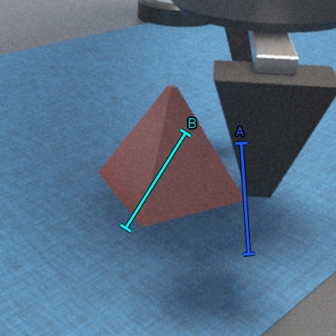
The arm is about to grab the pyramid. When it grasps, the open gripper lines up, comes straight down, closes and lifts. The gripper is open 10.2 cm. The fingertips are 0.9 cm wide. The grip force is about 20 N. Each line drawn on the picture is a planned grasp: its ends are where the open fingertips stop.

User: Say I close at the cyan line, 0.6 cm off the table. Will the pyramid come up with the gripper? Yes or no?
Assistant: No
